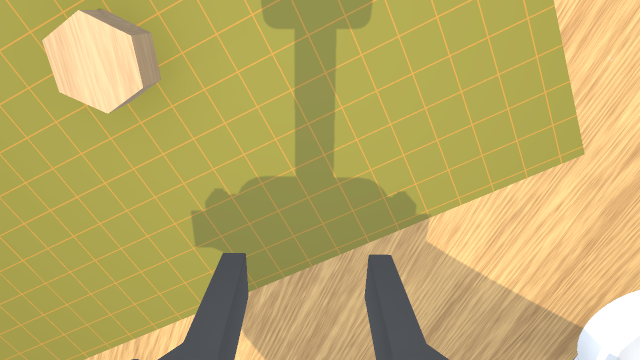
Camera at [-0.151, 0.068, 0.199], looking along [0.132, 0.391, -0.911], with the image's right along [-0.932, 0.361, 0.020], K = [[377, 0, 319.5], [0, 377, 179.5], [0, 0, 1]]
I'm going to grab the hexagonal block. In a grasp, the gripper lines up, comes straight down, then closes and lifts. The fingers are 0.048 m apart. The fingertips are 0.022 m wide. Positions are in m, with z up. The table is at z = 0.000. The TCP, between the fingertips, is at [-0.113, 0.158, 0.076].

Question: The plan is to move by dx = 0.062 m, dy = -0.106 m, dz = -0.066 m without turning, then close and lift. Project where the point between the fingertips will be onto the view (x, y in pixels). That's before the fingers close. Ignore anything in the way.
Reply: [104, 58]

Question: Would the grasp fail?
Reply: No.

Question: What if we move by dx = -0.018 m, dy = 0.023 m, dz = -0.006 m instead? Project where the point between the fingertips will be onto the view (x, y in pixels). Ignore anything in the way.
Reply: [365, 293]

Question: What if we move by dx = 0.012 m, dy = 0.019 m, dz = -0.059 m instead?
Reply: [301, 240]
